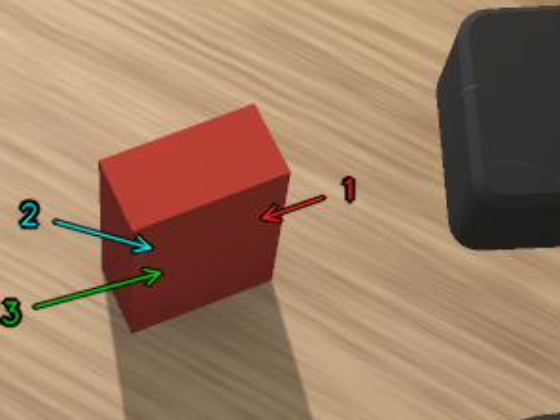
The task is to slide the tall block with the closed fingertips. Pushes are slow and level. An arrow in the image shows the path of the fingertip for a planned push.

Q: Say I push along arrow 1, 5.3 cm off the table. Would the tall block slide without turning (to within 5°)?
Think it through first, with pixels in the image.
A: The push goes from (323, 197) to (263, 218).
In the image, it goes mostly left.
The center of mass is at (190, 223). Projected to the push's height, it's at (191, 208).
The push's line passes below the center of mass.
Pushing left, below the center of mass, turns it clockwise.
Answer: No.
